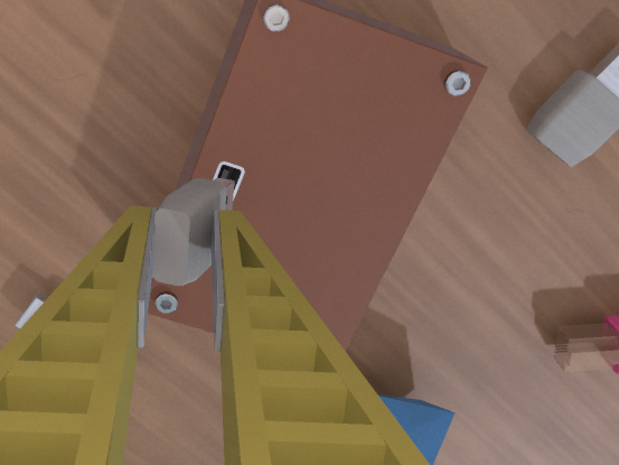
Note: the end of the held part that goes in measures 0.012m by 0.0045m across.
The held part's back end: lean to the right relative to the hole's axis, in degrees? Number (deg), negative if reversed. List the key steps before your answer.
Tip at (223, 203)
30 mm back along its center line: (175, 243)
If it were straight, that would be at (228, 267)
The difference has a component of 51.4 px to the left
At about 5.15 px/mm, that's 51.4 / 5.15 = 10.0 mm
Its back end leans asin(10.0 / 30) = 19° that way, so its tip points to the right
So: -19
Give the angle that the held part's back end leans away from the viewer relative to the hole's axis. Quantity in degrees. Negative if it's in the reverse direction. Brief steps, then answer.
Tip at (223, 203)
30 mm back along its center line: (175, 243)
If it were straight, that would be at (228, 267)
The difference has a component of 22.5 px toward the viewer
At about 4.59 px/mm, that's 22.5 / 4.59 = 4.9 mm
Its back end leans asin(4.9 / 30) = 9° that way, so its tip points away from the viewer
So: -9
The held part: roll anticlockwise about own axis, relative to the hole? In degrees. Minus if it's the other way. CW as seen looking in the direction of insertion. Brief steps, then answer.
Across its tip, its midline runs from (214, 201) to (232, 205)
Matched to the hole, that would run from (215, 199) to (232, 207)
So it's rolled about 17° anticlockwise
So: +17
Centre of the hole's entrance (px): (223, 189)
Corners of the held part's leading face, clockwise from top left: (216, 177), (234, 180), (230, 229), (212, 226)
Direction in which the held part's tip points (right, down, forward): [0.34, -0.20, 0.92]
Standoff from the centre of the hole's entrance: 8.5 mm
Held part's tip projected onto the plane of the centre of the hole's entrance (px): (222, 189)
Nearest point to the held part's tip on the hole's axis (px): (224, 203)
